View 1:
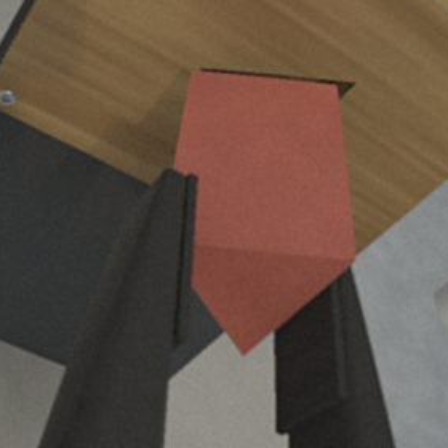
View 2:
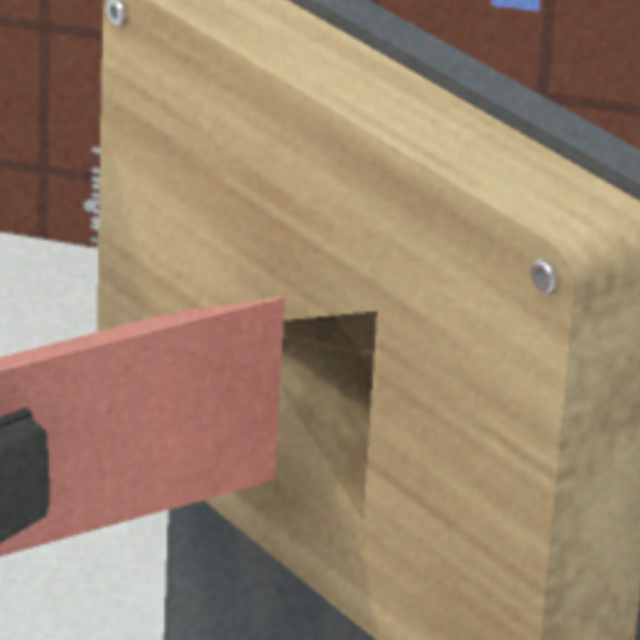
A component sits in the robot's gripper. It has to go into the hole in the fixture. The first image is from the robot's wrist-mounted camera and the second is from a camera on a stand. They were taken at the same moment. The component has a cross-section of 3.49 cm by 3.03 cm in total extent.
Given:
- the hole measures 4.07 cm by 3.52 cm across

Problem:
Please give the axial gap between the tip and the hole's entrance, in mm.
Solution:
11 mm

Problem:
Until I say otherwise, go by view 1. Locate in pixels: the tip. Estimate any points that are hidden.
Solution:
(260, 112)

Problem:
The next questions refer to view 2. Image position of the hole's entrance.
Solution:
(325, 385)

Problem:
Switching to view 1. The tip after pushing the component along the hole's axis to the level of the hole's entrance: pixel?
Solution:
(259, 87)

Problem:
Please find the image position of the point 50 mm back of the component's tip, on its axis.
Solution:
(254, 251)

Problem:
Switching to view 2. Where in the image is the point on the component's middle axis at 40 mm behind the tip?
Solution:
(37, 417)

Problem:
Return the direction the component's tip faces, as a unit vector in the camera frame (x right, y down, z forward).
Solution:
[0.93, -0.20, 0.32]

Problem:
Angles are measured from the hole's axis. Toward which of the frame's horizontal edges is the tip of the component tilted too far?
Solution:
Toward the bottom edge

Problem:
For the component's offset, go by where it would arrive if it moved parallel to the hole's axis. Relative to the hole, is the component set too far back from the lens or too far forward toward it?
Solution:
Too far back from the lens, 3 mm.

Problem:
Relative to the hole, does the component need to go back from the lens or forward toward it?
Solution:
Forward toward the lens, 3 mm.

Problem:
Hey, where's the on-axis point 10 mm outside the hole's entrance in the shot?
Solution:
(276, 401)

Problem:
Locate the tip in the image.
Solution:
(245, 362)

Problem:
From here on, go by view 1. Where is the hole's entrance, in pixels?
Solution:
(273, 111)

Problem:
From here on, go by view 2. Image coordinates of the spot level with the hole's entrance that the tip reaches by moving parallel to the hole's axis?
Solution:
(299, 345)

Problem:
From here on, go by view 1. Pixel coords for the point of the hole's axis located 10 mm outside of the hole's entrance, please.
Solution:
(274, 134)

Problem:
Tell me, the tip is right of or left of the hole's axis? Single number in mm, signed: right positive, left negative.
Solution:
-3

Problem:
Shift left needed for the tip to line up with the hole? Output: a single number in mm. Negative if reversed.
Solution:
-3

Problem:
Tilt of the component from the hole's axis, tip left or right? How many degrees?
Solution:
right, 2°
